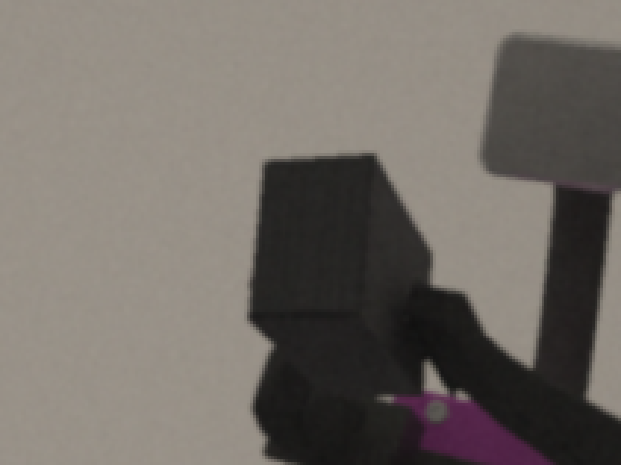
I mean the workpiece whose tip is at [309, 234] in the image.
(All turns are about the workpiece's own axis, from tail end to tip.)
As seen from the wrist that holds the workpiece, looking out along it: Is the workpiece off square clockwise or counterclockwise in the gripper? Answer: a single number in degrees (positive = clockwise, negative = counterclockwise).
12.9
